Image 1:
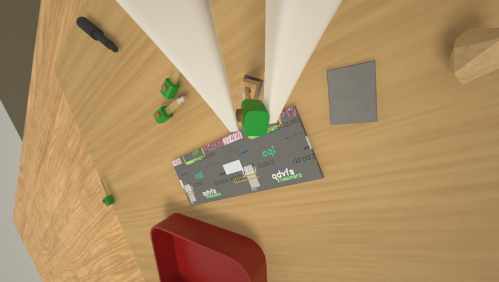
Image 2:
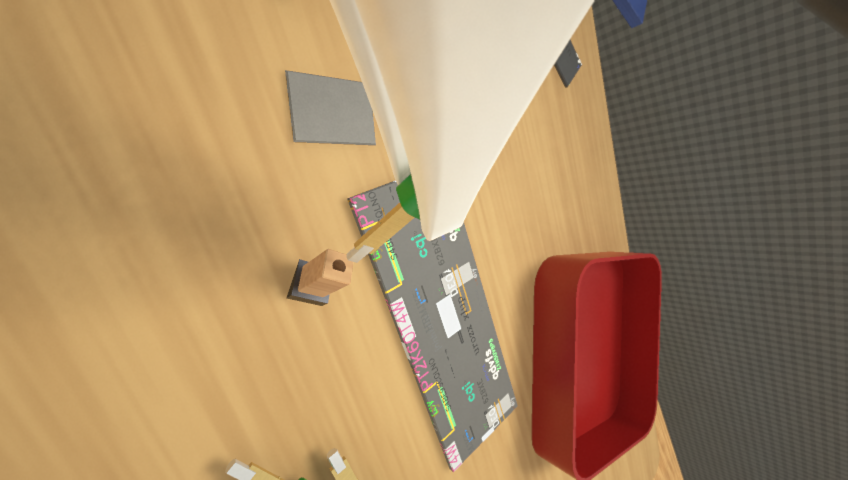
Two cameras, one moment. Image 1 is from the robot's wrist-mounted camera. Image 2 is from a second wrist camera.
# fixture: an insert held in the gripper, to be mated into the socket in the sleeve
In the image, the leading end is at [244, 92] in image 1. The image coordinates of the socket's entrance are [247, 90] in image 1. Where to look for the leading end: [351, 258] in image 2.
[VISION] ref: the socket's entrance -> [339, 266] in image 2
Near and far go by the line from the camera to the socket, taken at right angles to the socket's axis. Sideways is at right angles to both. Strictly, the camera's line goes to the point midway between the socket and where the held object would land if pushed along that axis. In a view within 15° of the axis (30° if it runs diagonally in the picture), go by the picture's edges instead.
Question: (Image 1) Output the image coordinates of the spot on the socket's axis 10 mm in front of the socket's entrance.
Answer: [244, 92]
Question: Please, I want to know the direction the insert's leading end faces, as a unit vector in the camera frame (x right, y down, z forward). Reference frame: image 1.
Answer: [-0.13, -0.54, 0.83]
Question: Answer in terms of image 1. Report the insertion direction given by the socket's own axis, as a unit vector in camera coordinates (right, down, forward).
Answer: [0.16, -0.36, 0.92]
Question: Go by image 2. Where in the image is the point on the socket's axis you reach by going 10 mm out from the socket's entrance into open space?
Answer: [353, 258]
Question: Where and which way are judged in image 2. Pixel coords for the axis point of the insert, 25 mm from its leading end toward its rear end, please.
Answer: [403, 213]
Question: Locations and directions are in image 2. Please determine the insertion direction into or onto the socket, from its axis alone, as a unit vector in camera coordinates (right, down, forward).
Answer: [-0.63, 0.32, 0.71]
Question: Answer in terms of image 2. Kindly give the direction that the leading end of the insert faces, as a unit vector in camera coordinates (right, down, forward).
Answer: [-0.70, 0.55, 0.46]
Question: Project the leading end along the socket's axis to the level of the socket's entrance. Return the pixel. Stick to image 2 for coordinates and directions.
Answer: [338, 266]
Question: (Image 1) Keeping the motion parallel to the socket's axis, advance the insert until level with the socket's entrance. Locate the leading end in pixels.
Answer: [247, 90]
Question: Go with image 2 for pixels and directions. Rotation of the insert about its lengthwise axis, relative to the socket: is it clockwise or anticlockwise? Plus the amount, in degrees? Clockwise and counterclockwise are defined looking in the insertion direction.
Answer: anticlockwise, 7°
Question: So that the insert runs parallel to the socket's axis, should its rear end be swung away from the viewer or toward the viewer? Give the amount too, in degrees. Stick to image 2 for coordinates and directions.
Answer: toward, 18°
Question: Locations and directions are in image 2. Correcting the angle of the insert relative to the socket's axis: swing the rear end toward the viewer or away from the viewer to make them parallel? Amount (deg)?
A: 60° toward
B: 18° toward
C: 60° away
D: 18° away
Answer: B
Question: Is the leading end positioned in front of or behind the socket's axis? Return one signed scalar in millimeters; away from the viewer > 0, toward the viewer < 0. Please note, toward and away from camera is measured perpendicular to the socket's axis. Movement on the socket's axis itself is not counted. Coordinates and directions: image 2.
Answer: -0.1
